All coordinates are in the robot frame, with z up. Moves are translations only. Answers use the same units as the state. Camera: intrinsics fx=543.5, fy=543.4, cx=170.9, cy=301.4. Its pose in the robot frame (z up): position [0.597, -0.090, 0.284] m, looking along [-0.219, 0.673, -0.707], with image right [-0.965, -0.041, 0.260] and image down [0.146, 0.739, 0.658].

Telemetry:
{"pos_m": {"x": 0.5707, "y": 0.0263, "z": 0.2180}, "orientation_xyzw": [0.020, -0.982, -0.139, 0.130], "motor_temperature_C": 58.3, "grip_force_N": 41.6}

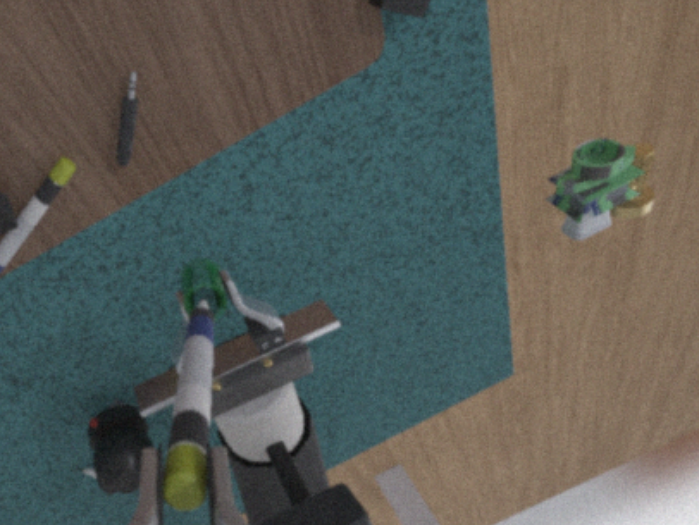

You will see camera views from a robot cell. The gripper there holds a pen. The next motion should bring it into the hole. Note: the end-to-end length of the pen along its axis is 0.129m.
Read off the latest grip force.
41.6 N
